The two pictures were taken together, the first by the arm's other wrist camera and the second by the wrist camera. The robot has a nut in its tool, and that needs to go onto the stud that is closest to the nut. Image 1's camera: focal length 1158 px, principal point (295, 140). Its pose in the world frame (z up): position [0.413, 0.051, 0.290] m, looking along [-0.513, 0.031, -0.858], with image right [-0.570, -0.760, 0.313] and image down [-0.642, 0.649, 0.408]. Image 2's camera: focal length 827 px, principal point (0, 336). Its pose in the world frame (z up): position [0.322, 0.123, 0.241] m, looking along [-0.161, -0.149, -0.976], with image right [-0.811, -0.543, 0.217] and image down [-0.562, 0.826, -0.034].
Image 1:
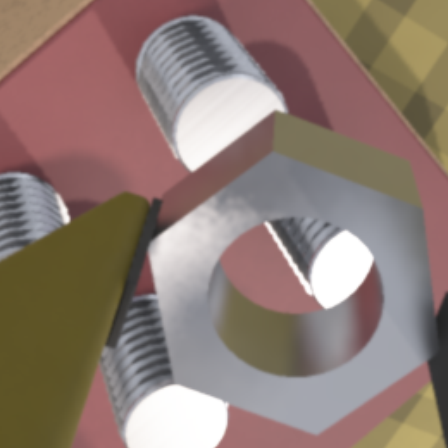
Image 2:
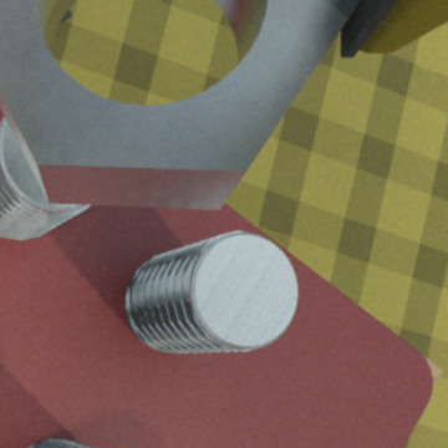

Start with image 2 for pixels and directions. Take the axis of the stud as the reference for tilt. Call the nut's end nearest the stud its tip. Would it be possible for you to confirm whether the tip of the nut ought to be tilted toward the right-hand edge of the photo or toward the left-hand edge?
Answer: It ought to be tilted toward the left-hand edge.
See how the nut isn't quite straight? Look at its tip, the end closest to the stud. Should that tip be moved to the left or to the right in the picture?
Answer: Left
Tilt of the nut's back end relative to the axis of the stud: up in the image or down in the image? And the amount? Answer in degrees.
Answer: up, 1 degree
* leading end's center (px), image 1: (295, 242)
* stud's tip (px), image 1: (232, 131)
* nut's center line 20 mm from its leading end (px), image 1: (295, 298)
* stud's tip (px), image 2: (59, 150)
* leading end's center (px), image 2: (141, 63)
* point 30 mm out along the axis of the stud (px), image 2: (117, 99)
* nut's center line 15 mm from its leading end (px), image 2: (147, 14)
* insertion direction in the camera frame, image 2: [-0.22, 0.03, 0.98]
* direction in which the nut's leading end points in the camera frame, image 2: [0.12, 0.05, 0.99]
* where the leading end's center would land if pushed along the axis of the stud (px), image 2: (49, 149)
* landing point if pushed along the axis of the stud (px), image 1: (222, 129)
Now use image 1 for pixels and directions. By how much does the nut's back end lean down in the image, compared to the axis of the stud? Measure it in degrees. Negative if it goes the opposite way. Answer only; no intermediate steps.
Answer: -7
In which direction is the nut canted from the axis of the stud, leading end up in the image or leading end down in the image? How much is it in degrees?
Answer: down, 7 degrees
